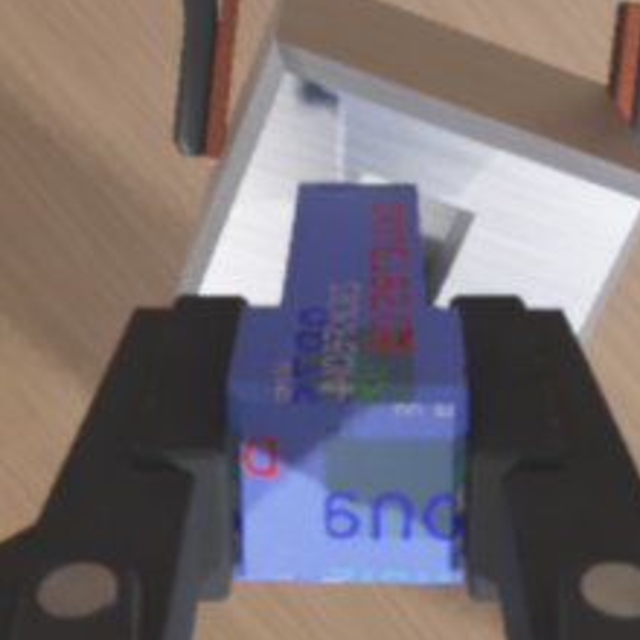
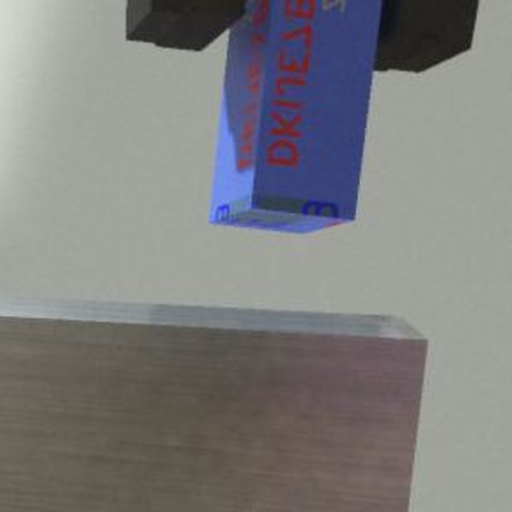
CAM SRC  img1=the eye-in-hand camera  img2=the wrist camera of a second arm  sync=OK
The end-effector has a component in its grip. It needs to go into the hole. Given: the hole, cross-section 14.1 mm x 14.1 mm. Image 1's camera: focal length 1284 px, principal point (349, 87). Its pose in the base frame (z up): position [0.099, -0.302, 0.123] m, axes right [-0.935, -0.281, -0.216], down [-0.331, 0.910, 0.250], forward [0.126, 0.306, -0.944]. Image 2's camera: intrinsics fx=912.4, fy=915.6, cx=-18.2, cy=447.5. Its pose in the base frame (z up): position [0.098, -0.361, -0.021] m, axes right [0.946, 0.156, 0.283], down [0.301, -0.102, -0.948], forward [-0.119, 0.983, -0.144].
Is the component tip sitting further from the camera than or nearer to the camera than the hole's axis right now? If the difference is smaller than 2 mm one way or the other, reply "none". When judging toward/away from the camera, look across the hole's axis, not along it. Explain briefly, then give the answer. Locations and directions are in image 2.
Image 2: leading end at (278, 222), hole at (212, 313)
Image 1: leading end at (357, 236), hole at (396, 245)
Let g be the gap along the axis, d the offset away from image 2's camera, and s the offset to the right in image 2
s ≈ 6.7 mm
In image 2 it looks 11.0 mm out along the axis: 1.0 g - 0.05 d = 11.0
In image 1 it looks -1.2 mm out along the axis: 0.43 g + 0.8 d - 0.42 s = -1.2
Solving: g = 10.8 mm, d = -3.8 mm
Final answer: nearer

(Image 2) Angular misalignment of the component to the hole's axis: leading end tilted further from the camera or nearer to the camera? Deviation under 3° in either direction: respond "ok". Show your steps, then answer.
Leading end at (278, 222)
20 mm back along its center line: (298, 47)
If it were straight, that would be at (295, 46)
The difference has a component of 1.3 px further from the camera
At about 2.87 px/mm, that's 1.3 / 2.87 = 0.5 mm
Its rear end leans asin(0.5 / 20) = 1° that way, so its leading end points nearer to the camera
Final answer: ok

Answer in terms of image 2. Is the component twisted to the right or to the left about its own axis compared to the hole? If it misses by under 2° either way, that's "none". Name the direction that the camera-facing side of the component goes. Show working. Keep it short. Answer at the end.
Across its leading end, its midline runs from (228, 216) to (327, 227)
Matched to the hole, that would run from (224, 219) to (333, 224)
So it's rolled about 21° to the right
Final answer: right

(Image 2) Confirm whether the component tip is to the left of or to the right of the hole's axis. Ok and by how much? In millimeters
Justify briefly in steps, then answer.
Leading end at (278, 222), hole at (212, 313)
Gap along the axis ≈ 10.9 mm
Pushed straight in, it lands at (269, 314)
Its miss has a component of 56.0 px to the right
Scale that way ≈ 8.41 px/mm
Offset = 56.0 / 8.41 = 6.7 mm
Final answer: 6.7 mm right
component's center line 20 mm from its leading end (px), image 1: (353, 333)
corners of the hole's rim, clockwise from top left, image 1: (362, 172), (477, 213), (430, 316), (318, 277)
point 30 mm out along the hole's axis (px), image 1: (408, 385)
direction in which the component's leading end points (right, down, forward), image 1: [0.02, -0.33, 0.94]
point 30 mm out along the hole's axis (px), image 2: (235, 65)
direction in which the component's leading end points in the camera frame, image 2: [-0.09, 0.99, 0.10]
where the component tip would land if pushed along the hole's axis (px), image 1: (357, 195)
